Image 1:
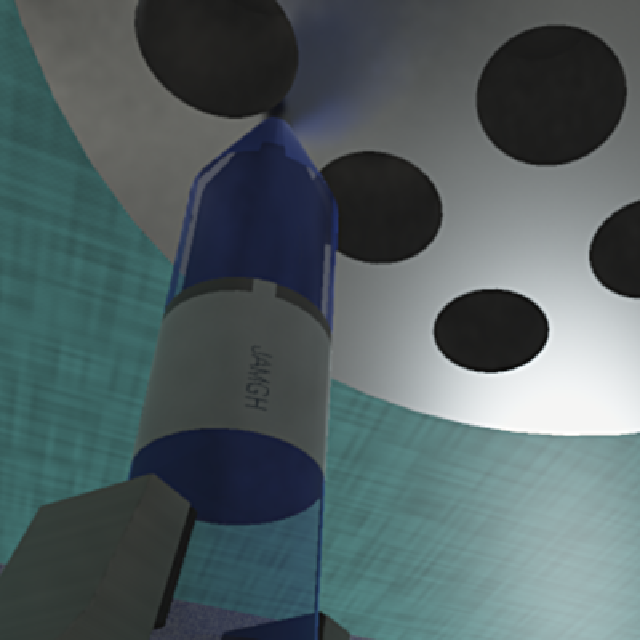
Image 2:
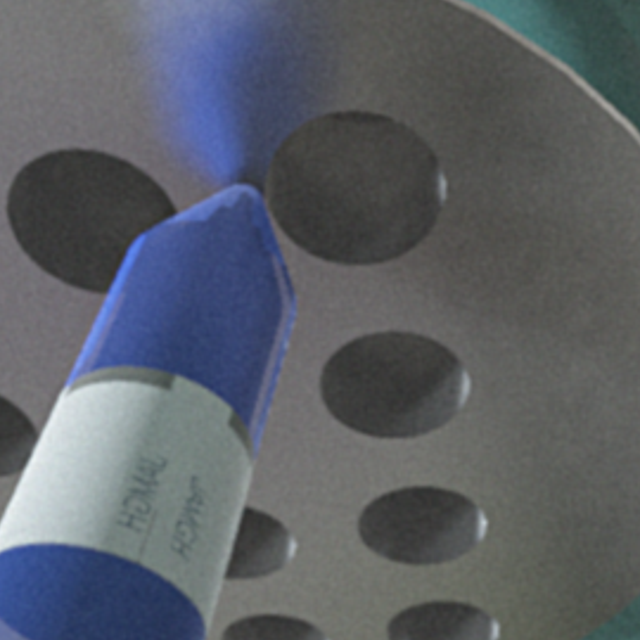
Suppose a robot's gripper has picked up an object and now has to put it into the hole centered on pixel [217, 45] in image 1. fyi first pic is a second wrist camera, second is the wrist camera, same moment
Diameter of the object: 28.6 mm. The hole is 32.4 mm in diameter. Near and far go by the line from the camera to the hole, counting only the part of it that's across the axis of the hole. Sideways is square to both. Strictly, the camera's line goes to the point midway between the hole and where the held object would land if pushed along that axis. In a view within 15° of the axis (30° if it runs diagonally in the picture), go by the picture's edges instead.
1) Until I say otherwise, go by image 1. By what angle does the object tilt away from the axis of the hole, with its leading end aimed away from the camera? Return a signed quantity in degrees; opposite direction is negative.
-3
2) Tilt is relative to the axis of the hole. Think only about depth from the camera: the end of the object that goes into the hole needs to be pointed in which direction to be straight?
Away from the camera
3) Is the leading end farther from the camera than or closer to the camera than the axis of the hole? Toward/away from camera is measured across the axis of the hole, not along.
Farther
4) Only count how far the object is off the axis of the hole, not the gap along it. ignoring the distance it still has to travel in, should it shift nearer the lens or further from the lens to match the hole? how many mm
nearer the lens, 11.0 mm
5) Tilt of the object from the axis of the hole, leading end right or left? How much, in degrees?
Left, 6°
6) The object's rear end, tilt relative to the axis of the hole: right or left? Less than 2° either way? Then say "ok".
Right
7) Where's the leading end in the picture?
(275, 131)
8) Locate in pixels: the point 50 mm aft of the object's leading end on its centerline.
(253, 301)
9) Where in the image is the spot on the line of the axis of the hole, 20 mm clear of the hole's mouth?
(194, 93)
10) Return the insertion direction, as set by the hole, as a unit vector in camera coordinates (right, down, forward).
[0.00, -0.73, 0.68]
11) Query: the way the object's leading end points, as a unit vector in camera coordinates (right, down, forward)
[-0.07, -0.80, 0.60]
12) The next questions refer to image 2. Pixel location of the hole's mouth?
(355, 193)
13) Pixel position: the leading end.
(244, 201)
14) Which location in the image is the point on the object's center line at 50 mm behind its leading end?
(171, 398)
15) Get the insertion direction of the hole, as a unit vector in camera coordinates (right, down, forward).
[0.01, -0.75, 0.66]
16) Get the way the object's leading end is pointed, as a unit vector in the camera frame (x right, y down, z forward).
[0.13, -0.76, 0.64]
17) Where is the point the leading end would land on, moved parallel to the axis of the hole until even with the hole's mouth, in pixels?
(245, 192)
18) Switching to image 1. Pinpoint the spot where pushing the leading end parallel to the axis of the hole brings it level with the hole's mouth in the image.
(277, 125)
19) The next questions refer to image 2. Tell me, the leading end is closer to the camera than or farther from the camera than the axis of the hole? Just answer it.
Farther
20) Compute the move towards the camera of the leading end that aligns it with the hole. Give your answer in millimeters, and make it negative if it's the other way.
3.1
